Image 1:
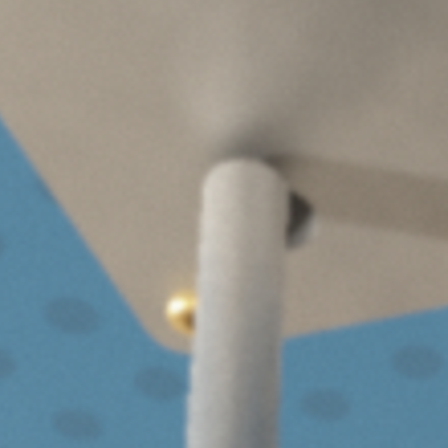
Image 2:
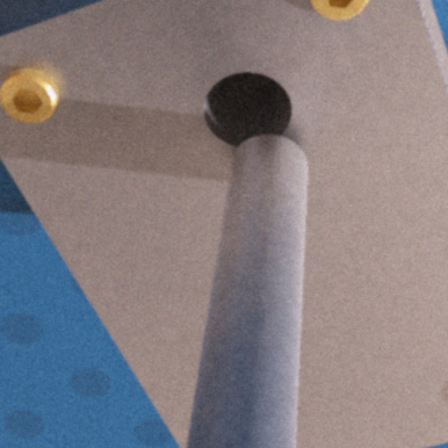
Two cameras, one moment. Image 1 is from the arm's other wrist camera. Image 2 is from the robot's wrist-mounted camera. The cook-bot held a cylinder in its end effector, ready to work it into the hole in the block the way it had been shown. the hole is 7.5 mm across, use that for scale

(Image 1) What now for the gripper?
Swing the cylinder's tail end 4° left, pivoting on its tip. Move the cylinder 2.5 mm right and 4.2 mm away from the camera. Then push it straight in.
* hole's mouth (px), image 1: [273, 219]
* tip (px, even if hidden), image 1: [246, 187]
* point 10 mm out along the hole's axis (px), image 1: [261, 309]
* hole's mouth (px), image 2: [247, 110]
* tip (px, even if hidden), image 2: [269, 164]
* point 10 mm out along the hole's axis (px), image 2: [246, 178]
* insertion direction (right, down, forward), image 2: [-0.01, -0.53, 0.85]
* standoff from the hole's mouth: 1.3 mm
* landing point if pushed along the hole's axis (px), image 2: [269, 155]
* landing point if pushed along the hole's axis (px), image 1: [247, 175]
